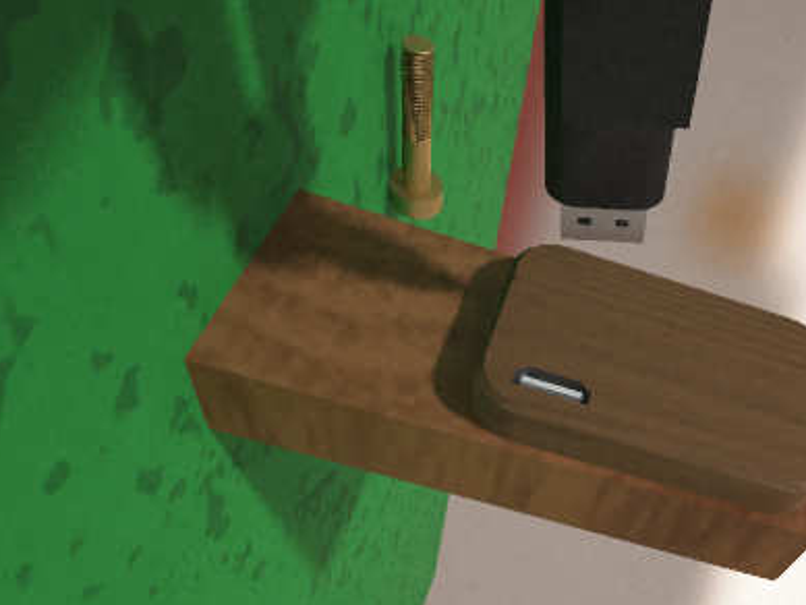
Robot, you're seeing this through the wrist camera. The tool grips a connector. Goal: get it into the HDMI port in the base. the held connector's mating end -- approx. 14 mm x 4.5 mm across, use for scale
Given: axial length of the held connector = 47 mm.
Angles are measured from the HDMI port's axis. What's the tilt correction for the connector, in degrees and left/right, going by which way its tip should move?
9° left
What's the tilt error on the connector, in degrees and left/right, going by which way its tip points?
9° right
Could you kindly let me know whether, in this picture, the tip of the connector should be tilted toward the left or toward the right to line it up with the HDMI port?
The tip should be tilted toward the left.
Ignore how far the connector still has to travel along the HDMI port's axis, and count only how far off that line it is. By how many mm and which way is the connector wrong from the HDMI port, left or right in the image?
1.0 mm right
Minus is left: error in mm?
1.0 mm
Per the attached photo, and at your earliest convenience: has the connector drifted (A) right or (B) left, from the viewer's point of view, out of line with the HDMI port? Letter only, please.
A
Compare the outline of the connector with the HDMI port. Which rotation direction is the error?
Counterclockwise
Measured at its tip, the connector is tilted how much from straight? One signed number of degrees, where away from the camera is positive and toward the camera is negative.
+4°
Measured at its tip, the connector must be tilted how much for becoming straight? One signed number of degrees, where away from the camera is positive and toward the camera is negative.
-4°
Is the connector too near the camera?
No
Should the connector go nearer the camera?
Yes
